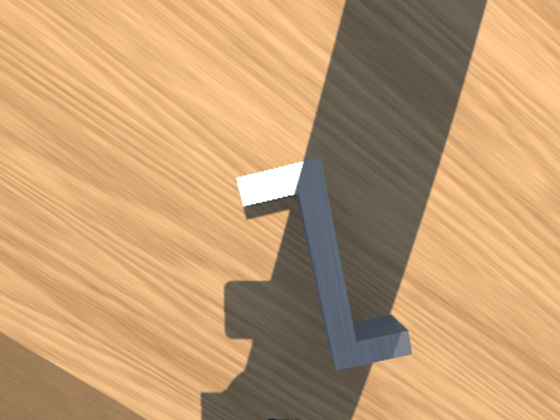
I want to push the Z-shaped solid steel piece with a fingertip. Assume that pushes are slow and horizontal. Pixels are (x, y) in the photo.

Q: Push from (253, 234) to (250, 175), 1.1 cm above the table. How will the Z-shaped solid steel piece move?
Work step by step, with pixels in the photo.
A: In the photo, it goes mostly up.
The center of mass is at (325, 266).
The push's line passes left of the center of mass.
Pushing up, left of the center of mass, turns it clockwise.
Answer: It slides, and turns clockwise by about 15° (seen from above).
